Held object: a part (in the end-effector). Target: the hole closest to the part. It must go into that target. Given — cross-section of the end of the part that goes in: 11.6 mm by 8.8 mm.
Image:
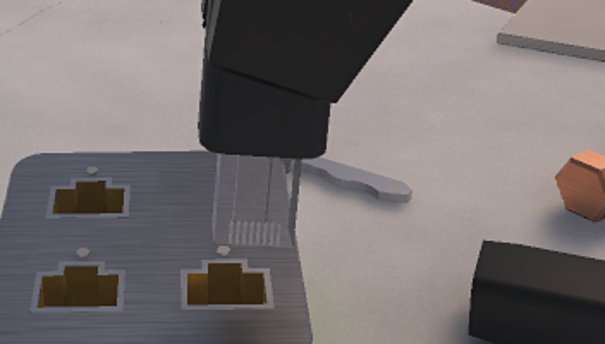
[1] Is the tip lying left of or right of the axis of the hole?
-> Right
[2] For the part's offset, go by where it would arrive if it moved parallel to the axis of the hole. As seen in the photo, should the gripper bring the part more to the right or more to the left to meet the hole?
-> It should bring it more to the left.
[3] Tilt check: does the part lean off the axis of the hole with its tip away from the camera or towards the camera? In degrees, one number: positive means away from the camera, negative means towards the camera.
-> -13
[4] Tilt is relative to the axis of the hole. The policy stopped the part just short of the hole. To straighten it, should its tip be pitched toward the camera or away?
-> Its tip should be pitched away from the camera.
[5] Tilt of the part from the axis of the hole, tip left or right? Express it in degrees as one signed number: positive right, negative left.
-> -4
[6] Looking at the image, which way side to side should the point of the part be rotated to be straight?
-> Right
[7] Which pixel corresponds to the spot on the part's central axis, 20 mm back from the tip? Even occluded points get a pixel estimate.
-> (263, 108)
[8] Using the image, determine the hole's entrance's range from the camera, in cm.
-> 17.1 cm
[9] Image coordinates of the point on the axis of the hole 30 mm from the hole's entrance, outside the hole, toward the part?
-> (227, 120)
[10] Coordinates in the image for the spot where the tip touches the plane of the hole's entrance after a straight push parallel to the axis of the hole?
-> (250, 288)
